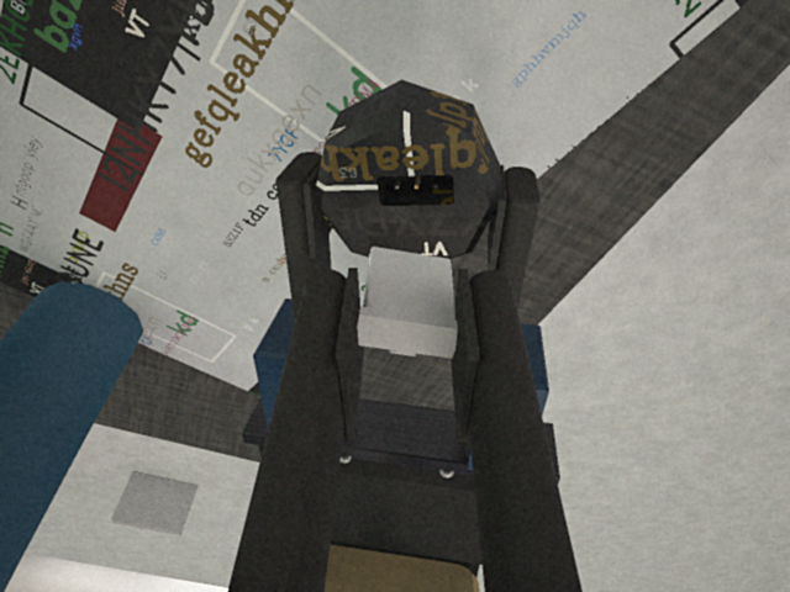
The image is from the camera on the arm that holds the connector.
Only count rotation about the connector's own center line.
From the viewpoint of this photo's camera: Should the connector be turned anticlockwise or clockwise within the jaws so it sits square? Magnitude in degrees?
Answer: Anticlockwise, 11°
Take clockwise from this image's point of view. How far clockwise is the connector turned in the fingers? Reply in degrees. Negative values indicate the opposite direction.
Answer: 11
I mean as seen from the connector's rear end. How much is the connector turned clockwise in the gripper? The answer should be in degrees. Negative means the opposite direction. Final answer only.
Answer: 11
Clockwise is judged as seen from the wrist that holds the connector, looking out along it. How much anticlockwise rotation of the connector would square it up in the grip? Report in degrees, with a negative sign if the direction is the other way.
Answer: 11
